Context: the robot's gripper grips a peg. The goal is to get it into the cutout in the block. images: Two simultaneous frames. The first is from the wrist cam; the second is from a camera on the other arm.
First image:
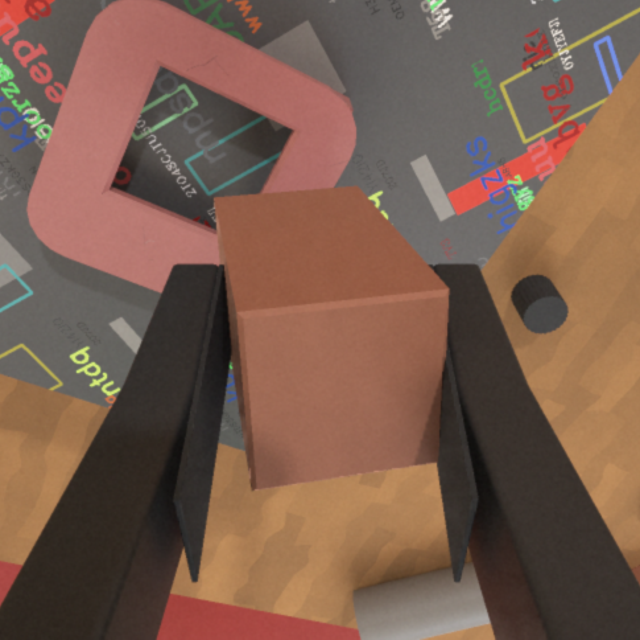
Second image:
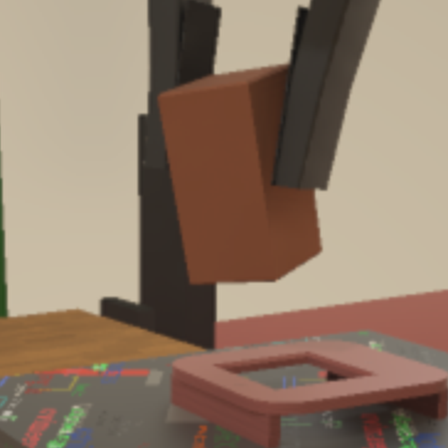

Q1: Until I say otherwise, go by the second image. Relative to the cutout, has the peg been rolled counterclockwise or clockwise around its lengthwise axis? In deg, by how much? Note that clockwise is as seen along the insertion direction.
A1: 28.6° counterclockwise
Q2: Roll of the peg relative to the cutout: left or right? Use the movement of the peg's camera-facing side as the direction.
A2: right
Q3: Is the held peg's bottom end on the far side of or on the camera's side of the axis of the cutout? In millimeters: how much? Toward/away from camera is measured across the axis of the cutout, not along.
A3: 16.2 mm to the far side
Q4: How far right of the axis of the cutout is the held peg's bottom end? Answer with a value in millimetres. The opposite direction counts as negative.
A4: -9.7
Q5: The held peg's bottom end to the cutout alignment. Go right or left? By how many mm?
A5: 9.7 mm right
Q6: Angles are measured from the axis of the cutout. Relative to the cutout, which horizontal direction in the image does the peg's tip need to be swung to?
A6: Left
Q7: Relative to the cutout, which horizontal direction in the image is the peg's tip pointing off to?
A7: Right
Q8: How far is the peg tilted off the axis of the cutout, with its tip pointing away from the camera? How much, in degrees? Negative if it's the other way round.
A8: +4.5
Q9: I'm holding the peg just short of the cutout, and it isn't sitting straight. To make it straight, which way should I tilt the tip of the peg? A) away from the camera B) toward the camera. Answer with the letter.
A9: B
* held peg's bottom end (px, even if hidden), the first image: (289, 257)
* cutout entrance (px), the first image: (200, 162)
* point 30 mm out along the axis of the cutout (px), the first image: (188, 235)
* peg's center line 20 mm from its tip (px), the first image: (309, 304)
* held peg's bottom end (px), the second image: (256, 269)
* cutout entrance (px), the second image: (293, 369)
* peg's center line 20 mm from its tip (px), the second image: (244, 189)
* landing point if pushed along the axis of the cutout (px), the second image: (254, 354)
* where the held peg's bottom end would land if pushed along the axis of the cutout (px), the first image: (285, 204)
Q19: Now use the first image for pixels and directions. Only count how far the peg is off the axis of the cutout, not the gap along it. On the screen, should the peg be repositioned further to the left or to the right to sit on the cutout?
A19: It should be repositioned further to the left.
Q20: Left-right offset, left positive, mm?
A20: -17.1 mm
